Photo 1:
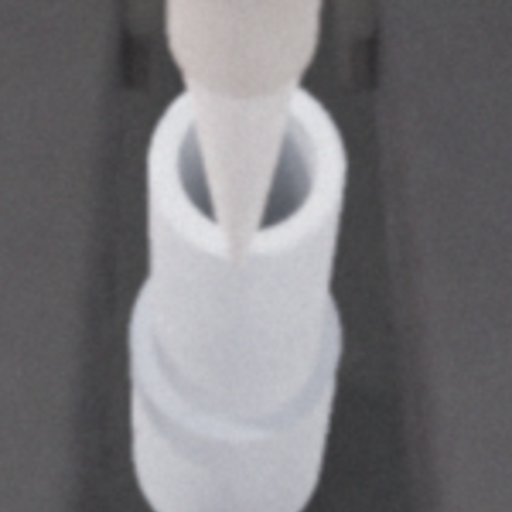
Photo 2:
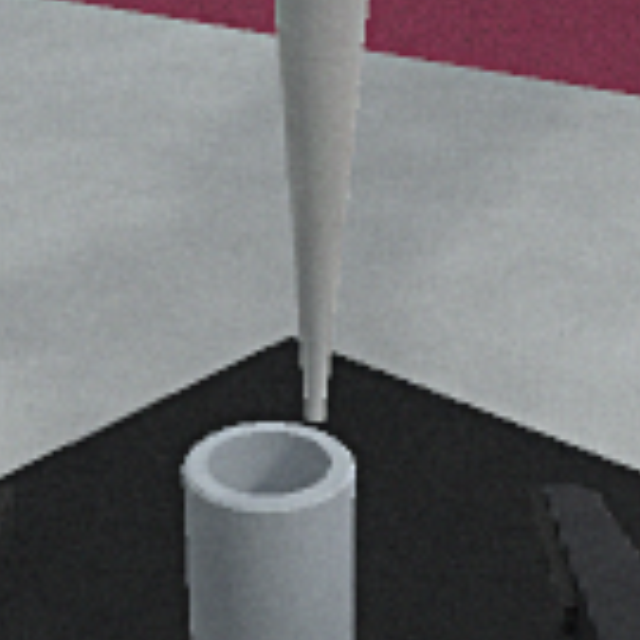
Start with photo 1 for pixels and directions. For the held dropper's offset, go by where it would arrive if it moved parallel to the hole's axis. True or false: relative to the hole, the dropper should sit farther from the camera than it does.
True
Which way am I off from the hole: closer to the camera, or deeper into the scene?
Closer to the camera.
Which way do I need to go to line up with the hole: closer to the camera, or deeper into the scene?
Deeper into the scene.
